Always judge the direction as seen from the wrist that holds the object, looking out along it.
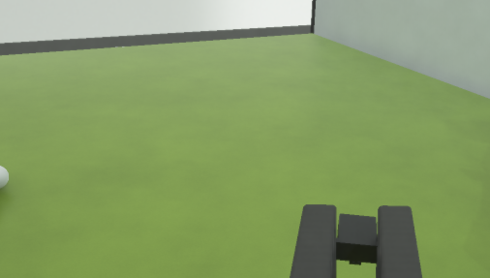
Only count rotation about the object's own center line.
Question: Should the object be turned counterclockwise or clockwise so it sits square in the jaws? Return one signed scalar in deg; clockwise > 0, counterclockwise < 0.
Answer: -5
